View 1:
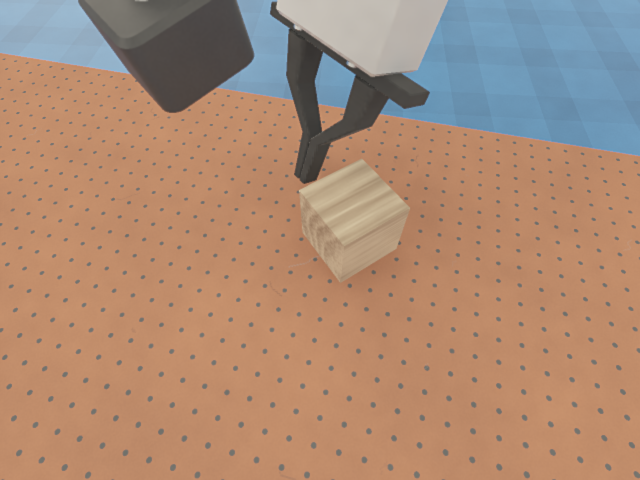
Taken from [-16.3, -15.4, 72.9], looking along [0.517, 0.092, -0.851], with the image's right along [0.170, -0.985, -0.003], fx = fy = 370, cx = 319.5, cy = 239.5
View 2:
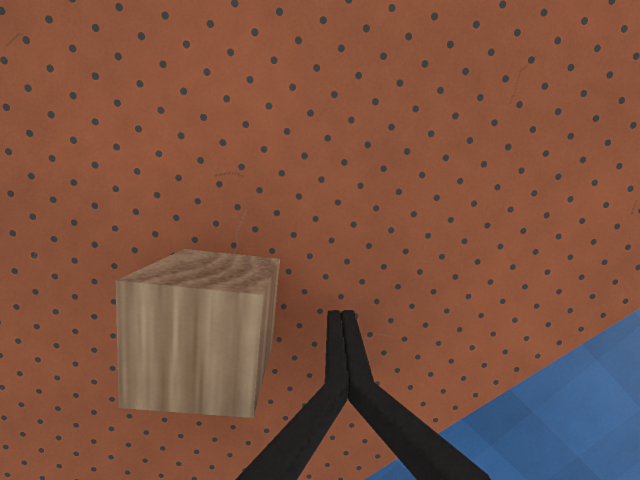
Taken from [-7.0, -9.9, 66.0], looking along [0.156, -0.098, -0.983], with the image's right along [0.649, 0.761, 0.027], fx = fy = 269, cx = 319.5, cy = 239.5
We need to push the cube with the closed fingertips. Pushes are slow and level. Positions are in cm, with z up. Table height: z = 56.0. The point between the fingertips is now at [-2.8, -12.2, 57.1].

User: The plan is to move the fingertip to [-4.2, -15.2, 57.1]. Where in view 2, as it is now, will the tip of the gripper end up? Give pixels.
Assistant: [251, 344]

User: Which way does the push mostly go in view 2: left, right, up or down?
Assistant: left

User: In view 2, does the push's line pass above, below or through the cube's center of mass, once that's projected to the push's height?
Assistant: Below it

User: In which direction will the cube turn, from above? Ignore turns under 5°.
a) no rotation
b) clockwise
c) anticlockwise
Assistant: b
